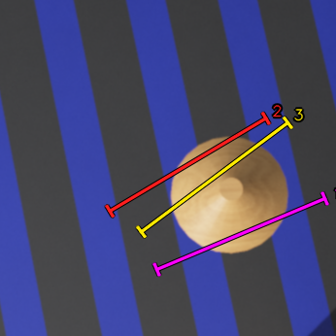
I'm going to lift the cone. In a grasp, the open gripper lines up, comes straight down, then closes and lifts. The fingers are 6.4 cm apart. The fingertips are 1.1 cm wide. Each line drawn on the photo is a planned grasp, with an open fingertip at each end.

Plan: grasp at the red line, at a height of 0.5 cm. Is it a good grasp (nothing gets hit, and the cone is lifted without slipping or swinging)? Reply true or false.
false
